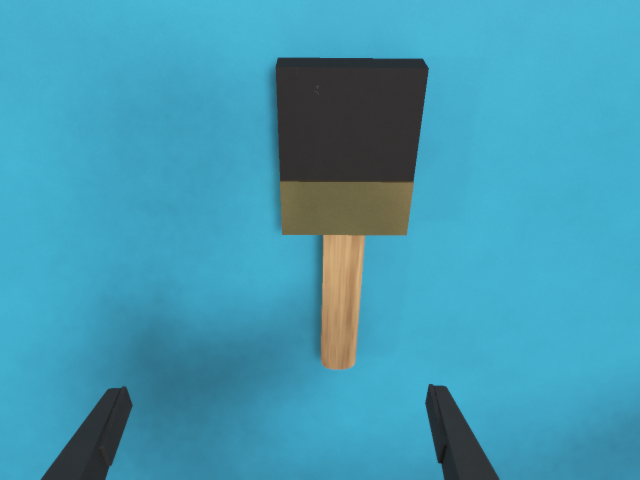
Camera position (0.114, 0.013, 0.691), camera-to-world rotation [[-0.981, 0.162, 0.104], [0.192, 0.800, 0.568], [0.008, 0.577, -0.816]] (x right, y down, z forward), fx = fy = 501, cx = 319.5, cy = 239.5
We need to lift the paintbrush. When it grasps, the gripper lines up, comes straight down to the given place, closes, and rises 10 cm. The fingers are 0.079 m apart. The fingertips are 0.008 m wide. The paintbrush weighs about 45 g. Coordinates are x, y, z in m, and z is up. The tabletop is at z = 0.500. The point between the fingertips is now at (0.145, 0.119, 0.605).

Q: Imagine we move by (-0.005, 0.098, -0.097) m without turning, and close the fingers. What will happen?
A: It's held firmly, and lifts cleanly.

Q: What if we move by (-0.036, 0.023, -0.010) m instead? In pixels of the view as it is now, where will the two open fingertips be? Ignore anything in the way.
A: (283, 401) and (545, 399)

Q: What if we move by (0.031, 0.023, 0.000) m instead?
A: (61, 456) and (326, 454)

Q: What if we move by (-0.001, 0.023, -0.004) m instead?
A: (168, 430) and (432, 428)

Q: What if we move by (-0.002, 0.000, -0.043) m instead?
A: (173, 288) and (408, 287)
